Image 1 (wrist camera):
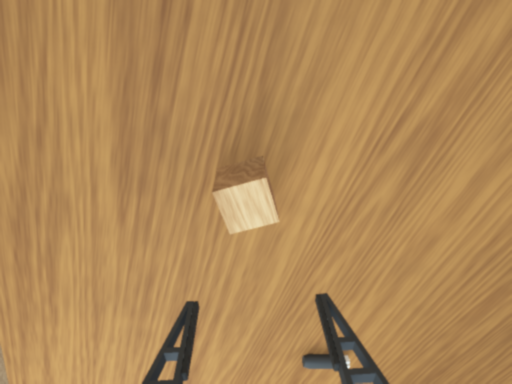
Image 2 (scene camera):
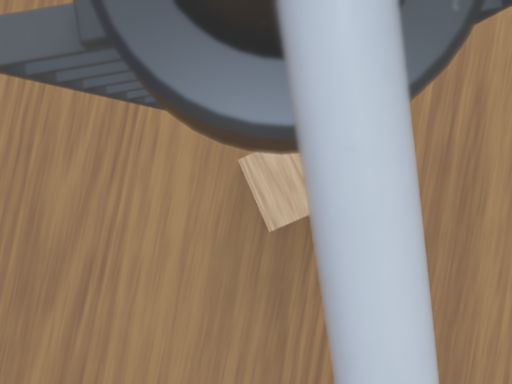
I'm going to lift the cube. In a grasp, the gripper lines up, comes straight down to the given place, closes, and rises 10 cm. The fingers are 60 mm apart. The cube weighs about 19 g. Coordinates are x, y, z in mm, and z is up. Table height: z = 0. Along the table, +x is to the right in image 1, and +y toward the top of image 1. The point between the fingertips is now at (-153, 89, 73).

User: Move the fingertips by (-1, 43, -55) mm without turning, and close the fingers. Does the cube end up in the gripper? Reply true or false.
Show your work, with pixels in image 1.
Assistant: Open fingertips: (202, 180) and (300, 175)
Their height above the table: 18 mm
Way in: clear.
The fingers overlap it by 14 mm from their tips.
Width at the pads: 32 mm
Once gripped, the pads press on it about 5° from head-on.
Weight: about 19 g
Center of mass: (246, 194), 14 mm horizontally from the middle of where it's gripped
The pads can hold that.
Answer: true

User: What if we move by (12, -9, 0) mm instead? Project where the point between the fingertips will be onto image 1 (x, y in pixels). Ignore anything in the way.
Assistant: (280, 310)

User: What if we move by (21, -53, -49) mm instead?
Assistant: (281, 292)

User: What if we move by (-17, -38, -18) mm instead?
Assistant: (228, 318)

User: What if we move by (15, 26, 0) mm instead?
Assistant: (290, 262)
